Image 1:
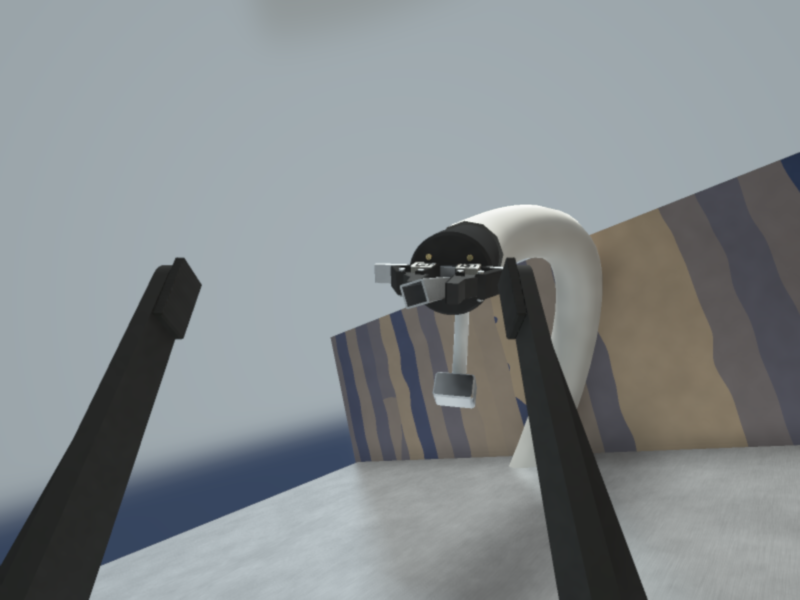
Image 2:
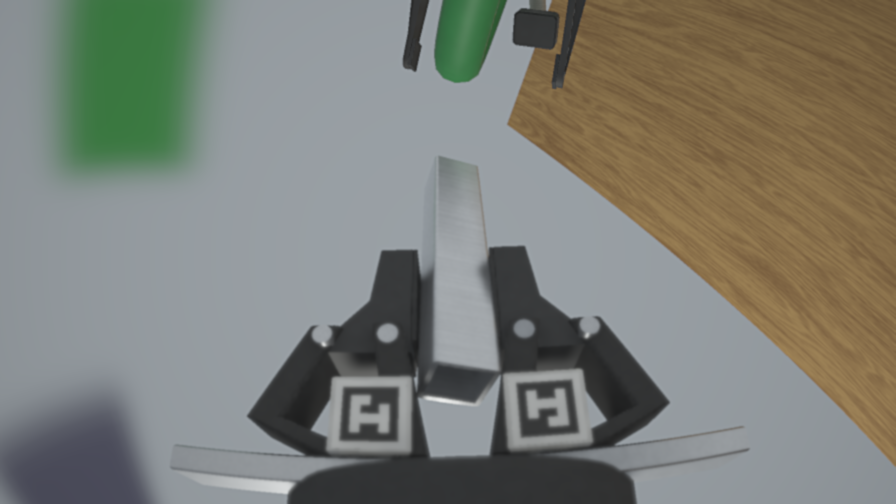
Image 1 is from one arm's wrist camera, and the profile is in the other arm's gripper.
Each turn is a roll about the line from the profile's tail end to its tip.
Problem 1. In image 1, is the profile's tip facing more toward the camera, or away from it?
toward
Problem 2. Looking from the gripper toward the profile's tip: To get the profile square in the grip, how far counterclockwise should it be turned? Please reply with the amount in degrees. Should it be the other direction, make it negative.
19
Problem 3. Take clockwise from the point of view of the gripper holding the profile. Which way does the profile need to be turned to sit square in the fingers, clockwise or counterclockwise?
counterclockwise
